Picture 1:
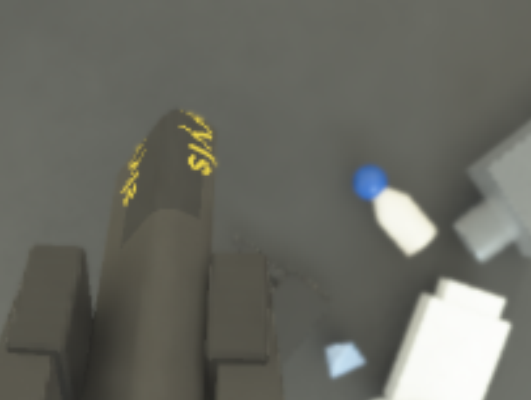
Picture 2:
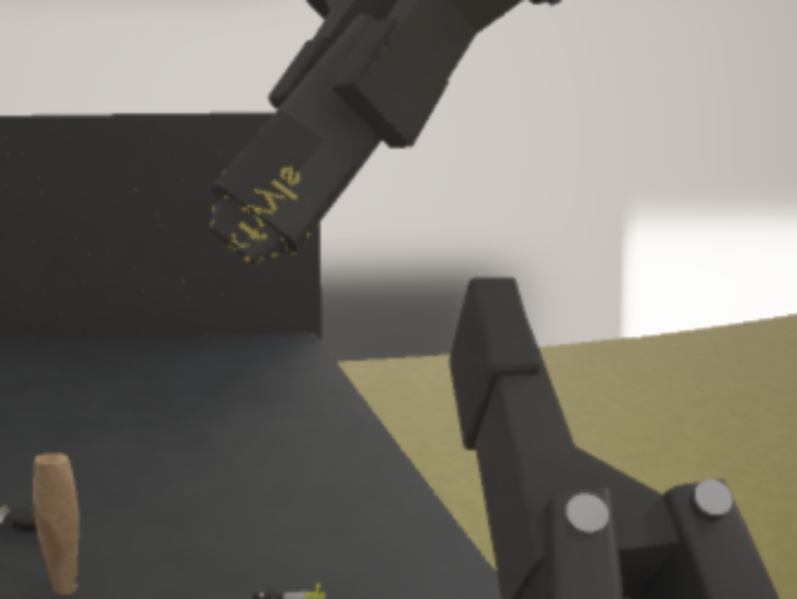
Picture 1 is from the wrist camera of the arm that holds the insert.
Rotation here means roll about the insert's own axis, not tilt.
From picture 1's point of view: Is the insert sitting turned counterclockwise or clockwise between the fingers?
clockwise

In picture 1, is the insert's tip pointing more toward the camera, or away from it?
away
